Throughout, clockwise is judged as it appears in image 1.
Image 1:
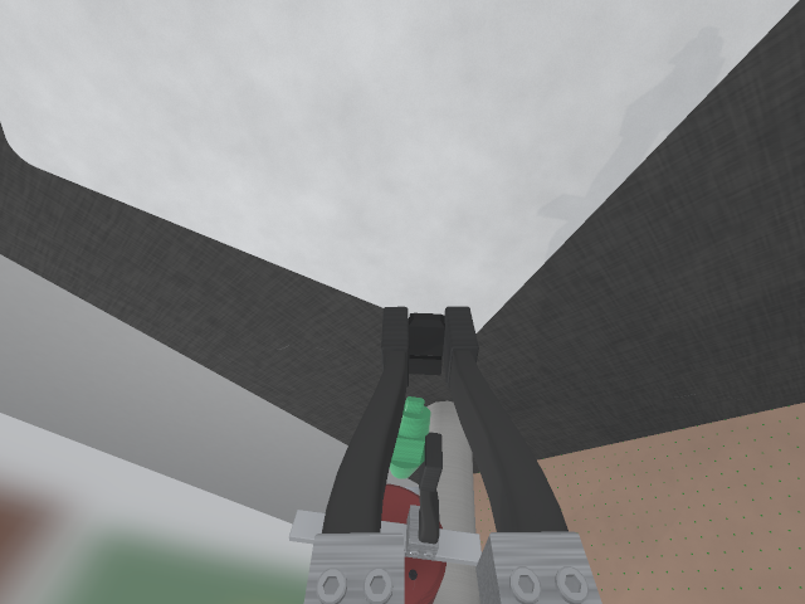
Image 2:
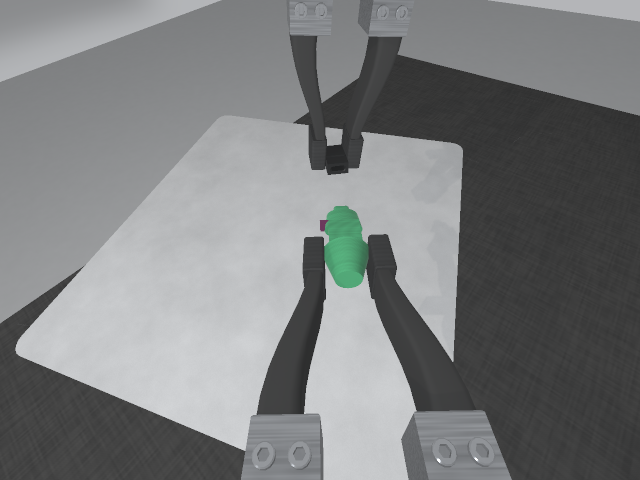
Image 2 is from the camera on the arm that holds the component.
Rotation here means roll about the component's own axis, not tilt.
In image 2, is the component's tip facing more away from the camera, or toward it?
Away

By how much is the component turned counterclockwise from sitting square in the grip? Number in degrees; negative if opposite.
0
